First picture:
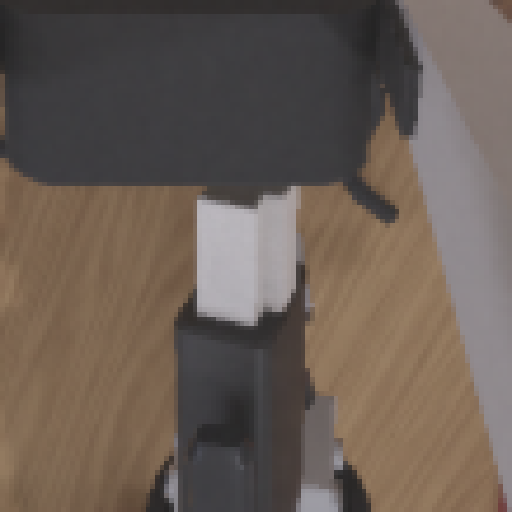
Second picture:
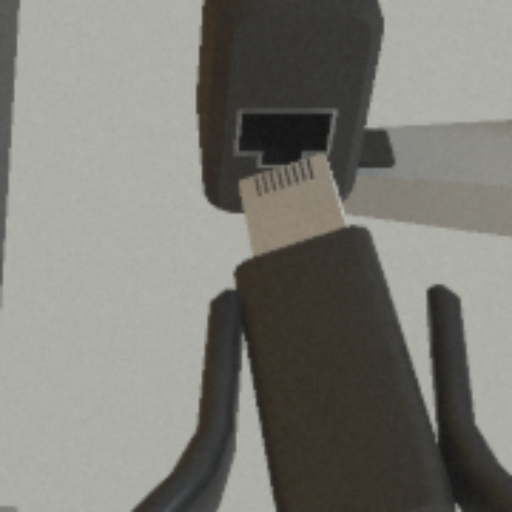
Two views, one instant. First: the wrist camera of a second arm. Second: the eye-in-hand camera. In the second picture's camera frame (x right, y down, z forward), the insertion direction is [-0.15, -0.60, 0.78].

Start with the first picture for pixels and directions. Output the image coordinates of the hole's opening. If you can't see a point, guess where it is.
(205, 136)

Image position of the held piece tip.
(243, 177)

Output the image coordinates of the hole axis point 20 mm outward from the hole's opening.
(204, 284)

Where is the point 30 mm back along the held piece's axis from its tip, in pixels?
(242, 396)

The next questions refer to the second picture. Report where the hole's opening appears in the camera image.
(285, 132)

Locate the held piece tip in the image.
(287, 182)

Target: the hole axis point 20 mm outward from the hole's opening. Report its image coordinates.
(304, 243)

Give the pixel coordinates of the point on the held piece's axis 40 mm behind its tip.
(354, 454)

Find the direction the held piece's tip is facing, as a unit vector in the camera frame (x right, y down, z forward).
[-0.21, -0.61, 0.76]

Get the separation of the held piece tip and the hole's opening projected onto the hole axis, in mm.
5.2 mm

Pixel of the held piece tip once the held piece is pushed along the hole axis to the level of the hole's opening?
(283, 156)

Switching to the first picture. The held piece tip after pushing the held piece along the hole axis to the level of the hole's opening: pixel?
(244, 137)

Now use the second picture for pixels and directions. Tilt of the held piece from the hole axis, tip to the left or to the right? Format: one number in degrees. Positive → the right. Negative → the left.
-3

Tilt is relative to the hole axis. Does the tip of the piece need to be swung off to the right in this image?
Yes.

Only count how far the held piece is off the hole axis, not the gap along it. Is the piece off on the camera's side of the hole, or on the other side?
the other side

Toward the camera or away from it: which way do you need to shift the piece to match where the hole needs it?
Toward

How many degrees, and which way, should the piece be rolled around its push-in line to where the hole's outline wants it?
21° clockwise.

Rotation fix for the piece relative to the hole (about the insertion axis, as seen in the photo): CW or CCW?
CW

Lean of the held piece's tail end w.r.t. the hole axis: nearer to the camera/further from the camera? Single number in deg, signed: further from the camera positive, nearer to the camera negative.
+1

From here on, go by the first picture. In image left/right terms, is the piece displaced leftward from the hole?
No

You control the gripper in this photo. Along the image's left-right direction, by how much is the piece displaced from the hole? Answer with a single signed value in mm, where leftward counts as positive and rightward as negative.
-4.2 mm
